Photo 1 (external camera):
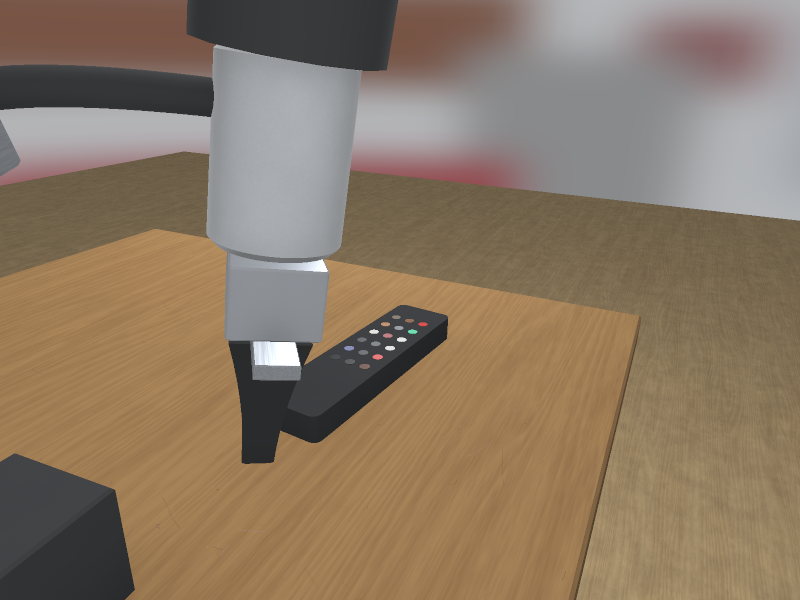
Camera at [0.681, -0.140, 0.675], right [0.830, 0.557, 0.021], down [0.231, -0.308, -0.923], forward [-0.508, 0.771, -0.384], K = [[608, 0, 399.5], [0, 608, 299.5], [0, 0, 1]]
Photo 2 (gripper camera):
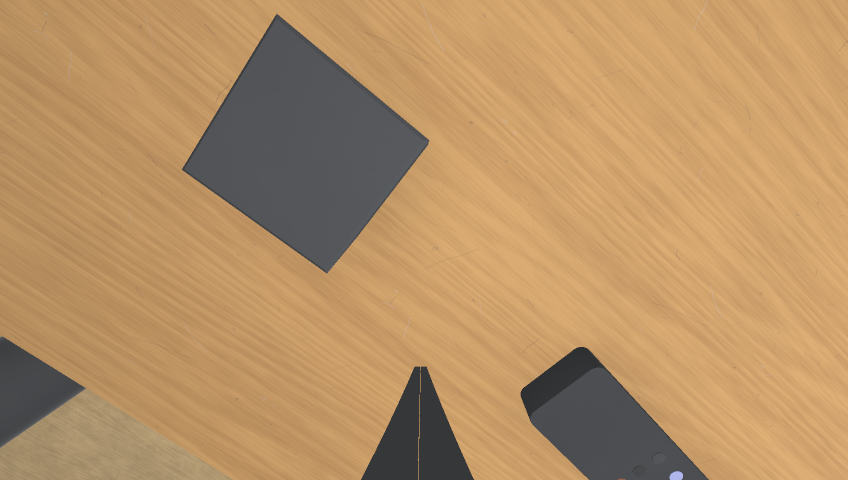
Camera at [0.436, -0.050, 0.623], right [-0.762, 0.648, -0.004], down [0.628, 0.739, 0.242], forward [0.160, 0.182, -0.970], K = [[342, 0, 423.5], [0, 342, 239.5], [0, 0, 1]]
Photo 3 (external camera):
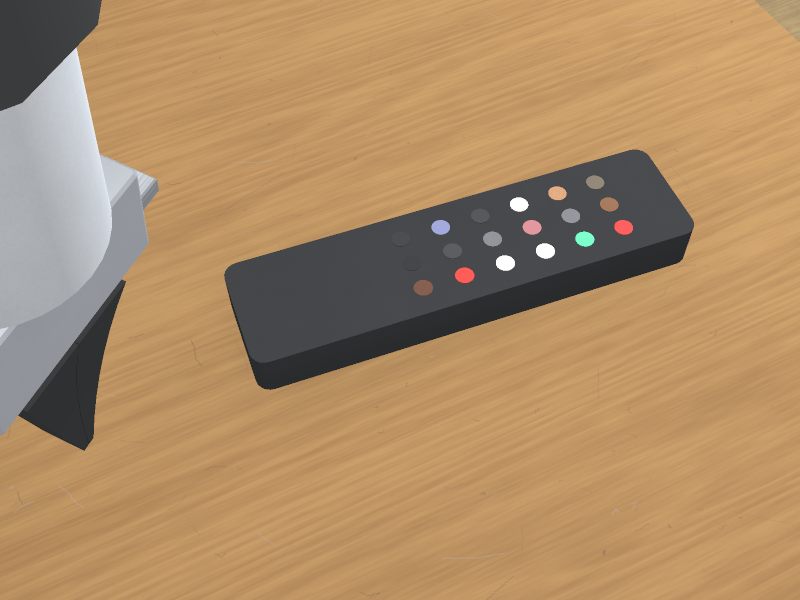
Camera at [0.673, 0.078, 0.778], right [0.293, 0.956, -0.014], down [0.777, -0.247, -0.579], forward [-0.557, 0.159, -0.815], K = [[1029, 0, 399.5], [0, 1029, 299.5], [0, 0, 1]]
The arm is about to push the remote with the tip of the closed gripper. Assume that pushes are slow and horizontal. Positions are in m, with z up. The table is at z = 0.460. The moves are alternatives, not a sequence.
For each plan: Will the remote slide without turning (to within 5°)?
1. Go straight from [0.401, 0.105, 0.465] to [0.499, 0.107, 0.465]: No.
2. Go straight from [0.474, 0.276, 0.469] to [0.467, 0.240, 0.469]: Yes.
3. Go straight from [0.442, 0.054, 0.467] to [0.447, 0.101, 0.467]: Yes.
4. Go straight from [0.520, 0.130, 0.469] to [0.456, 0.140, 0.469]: No.
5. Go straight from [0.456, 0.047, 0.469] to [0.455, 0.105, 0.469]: Yes.
